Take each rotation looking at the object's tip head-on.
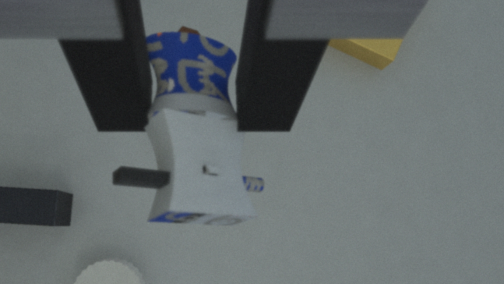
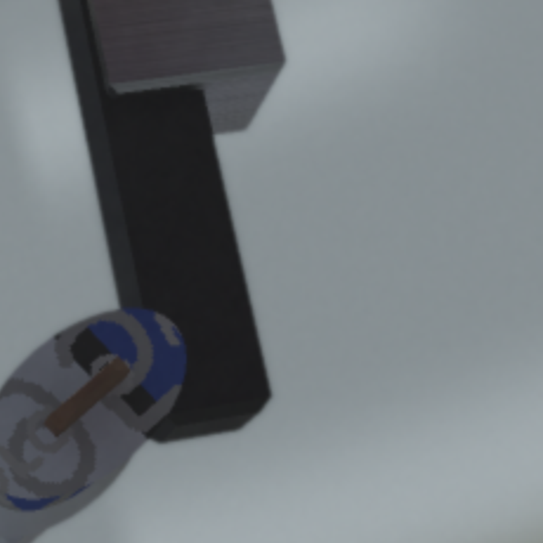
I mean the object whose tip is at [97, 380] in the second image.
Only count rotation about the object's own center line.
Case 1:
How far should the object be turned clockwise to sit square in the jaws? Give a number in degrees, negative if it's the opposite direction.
+31.9

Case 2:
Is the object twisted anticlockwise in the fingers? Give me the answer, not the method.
yes
